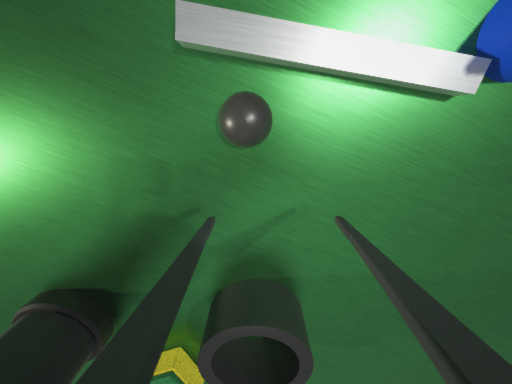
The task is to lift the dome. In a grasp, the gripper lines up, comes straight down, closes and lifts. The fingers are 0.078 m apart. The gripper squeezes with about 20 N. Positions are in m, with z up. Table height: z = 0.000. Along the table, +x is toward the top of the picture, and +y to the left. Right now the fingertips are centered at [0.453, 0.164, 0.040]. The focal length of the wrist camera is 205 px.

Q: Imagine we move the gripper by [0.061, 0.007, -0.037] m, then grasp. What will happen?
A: It's held firmly, and lifts cleanly.

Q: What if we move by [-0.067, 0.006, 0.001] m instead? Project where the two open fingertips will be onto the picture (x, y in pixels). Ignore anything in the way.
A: [213, 297] and [315, 297]

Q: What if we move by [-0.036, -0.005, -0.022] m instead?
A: [230, 244] and [326, 244]

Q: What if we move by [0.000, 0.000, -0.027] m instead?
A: [222, 202] and [322, 201]

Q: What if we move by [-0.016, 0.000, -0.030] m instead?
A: [224, 218] and [319, 218]

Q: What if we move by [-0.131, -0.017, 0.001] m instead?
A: [245, 351] and [334, 352]

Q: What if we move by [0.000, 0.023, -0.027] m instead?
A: [192, 201] and [292, 201]
